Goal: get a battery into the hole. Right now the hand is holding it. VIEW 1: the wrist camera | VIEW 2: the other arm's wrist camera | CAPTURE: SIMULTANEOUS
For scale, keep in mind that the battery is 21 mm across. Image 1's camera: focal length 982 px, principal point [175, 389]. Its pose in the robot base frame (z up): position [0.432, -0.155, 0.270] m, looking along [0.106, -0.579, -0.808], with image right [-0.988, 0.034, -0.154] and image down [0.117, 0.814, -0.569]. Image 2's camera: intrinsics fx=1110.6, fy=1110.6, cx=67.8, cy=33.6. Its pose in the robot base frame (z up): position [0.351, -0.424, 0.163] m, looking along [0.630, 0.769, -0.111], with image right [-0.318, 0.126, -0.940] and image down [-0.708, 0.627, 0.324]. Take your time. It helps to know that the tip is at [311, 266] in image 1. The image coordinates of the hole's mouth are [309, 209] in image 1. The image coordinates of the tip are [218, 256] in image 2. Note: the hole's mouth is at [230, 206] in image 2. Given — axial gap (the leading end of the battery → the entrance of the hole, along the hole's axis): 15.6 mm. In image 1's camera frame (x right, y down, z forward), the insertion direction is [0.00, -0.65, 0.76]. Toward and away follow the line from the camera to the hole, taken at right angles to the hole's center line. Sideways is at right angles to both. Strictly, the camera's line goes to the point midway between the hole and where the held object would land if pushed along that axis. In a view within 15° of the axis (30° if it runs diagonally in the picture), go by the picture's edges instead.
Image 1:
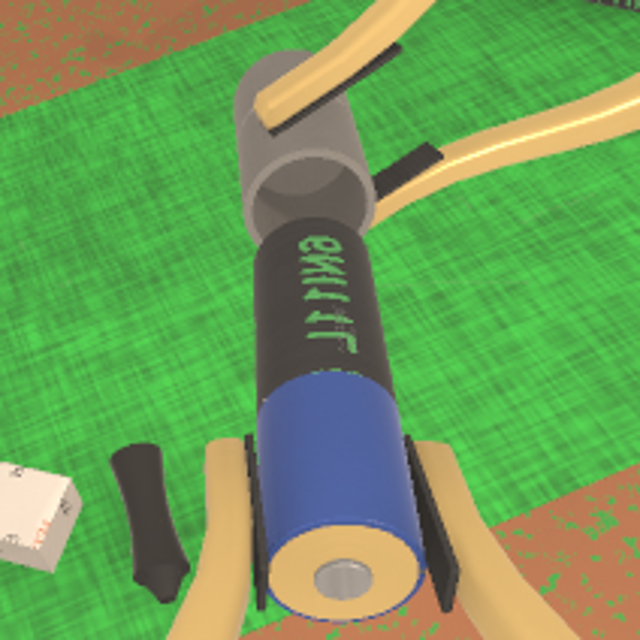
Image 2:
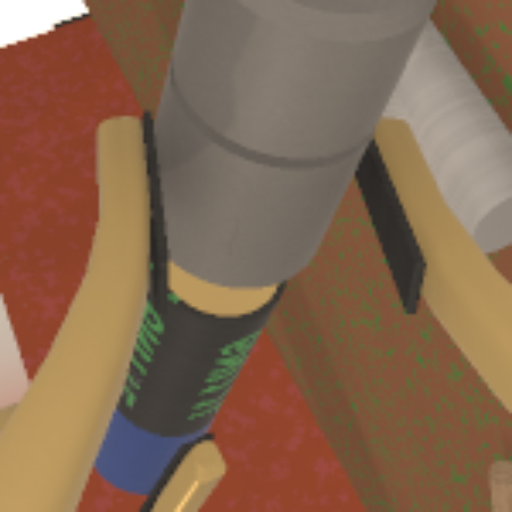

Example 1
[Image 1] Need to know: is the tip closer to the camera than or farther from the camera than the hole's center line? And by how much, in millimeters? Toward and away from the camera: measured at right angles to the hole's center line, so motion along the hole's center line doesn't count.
Farther, 2.2 mm
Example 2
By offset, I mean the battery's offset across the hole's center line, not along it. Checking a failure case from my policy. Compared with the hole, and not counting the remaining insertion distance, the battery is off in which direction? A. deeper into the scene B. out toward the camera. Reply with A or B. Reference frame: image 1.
A
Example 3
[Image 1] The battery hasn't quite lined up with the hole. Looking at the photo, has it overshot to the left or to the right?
It has overshot to the left.
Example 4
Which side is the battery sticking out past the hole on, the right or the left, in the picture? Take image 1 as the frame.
left
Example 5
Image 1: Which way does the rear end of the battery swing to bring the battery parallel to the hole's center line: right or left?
Right
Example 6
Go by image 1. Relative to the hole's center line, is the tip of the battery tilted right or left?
Right
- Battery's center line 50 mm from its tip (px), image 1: [331, 463]
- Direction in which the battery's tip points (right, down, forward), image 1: [0.05, -0.65, 0.75]
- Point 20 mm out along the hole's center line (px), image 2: [202, 284]
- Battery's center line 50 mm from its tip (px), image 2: [156, 397]
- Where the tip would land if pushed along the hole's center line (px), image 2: [241, 194]
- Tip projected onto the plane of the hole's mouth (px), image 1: [302, 220]
